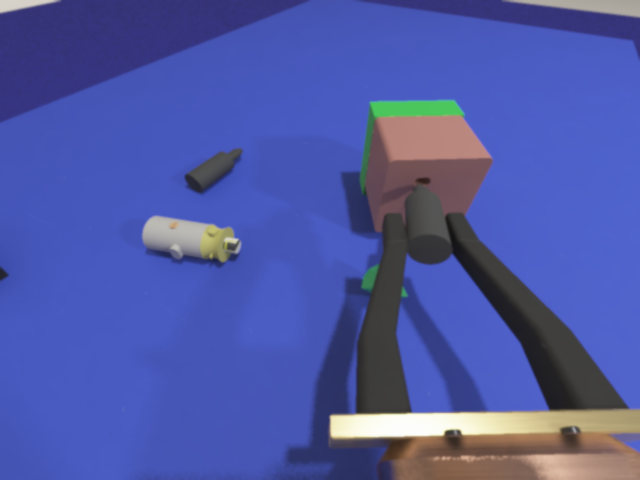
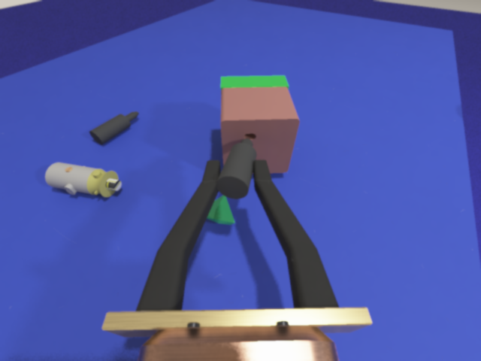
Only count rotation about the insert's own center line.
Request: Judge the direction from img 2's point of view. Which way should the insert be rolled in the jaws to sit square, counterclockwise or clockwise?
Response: Counterclockwise
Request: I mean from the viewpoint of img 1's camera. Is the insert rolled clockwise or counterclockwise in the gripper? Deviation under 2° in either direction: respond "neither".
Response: Clockwise
